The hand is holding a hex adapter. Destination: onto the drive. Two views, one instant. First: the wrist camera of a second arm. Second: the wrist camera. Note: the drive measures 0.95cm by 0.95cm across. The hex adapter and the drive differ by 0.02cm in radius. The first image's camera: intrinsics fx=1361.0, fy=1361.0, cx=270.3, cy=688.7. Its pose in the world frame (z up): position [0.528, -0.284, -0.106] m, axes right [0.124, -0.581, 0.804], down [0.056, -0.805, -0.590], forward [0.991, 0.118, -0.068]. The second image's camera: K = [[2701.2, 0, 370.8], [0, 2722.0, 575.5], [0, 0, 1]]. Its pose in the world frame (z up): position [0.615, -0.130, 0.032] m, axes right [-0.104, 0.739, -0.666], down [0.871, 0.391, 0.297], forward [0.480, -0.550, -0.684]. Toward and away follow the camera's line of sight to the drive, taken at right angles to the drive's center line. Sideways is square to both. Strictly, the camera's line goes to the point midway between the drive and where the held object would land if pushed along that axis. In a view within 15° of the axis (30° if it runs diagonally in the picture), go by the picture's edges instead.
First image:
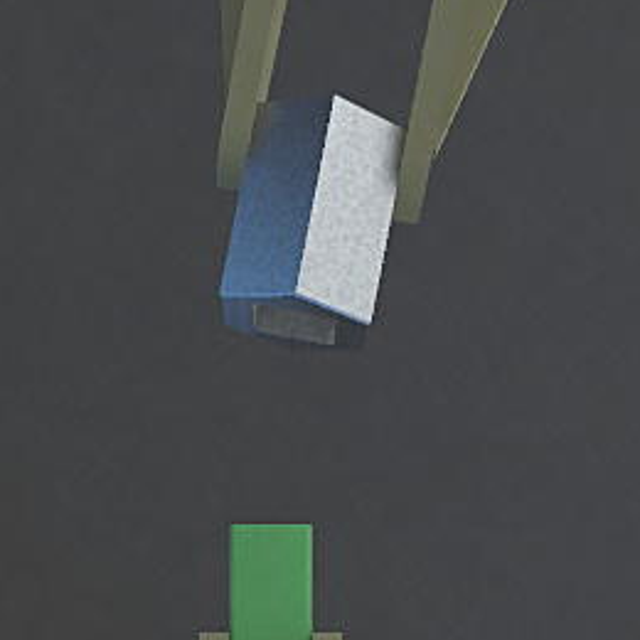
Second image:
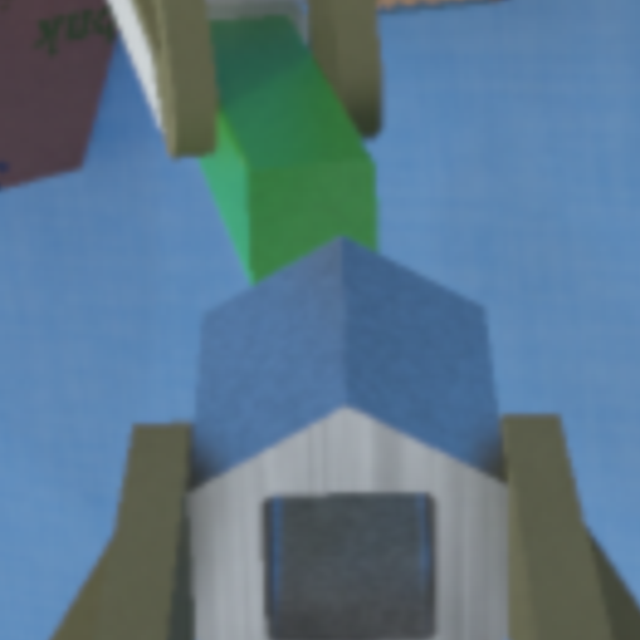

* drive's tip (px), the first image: (270,531)
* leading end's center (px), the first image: (293,324)
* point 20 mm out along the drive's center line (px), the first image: (270,365)
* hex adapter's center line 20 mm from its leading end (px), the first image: (325,165)
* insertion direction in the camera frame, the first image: [0.00, 1.00, -0.06]
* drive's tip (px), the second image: (313,226)
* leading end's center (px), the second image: (345,382)
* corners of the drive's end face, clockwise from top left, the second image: (246,170), (376,157), (378,280), (251,293)
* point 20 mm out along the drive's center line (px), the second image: (371,342)
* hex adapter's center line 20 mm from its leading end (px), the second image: (349,538)
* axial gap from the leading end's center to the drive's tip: 25.0 mm
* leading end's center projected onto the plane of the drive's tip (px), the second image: (275,232)
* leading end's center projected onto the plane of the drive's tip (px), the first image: (294,532)
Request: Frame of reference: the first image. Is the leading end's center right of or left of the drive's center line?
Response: right
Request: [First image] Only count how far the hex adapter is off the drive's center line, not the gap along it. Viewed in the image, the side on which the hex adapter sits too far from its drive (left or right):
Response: Right
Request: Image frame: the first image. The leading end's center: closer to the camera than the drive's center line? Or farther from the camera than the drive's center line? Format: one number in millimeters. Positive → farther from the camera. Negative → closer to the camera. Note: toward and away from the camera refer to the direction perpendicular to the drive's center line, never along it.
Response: +0.2
